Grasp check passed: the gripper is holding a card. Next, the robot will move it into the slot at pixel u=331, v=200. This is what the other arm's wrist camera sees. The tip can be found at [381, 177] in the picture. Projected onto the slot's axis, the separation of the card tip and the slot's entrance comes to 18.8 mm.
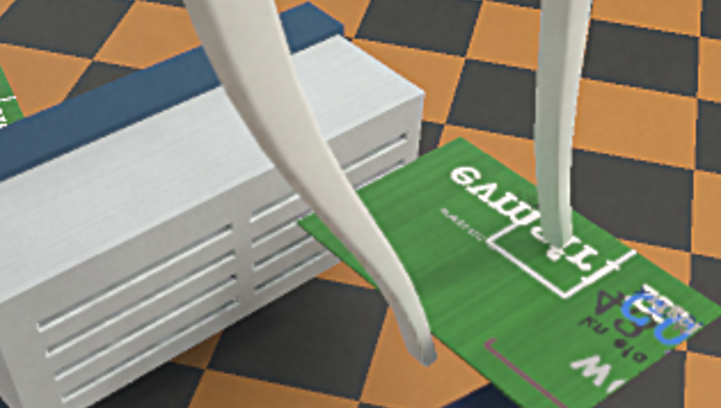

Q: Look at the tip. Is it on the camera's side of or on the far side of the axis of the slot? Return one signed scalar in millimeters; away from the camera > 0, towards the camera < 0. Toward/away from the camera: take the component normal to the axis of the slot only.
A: -14.2
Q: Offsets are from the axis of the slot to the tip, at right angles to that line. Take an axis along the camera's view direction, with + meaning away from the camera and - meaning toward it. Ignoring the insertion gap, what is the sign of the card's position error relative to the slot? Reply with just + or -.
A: -
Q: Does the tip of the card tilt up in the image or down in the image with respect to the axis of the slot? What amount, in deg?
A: 0°
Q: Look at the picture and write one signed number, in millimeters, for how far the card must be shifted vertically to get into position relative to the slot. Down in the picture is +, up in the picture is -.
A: +12.4 mm
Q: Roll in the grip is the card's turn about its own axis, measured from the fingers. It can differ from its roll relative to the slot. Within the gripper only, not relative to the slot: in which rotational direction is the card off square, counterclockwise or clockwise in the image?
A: Clockwise
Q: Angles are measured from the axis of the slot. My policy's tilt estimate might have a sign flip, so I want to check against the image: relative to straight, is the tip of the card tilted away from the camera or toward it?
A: The tip is tilted away from the camera.
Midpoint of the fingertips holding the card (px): [491, 298]
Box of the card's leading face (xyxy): [300, 137, 456, 221]
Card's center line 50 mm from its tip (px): [522, 280]
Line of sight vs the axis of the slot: 54°
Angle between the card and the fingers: 90°
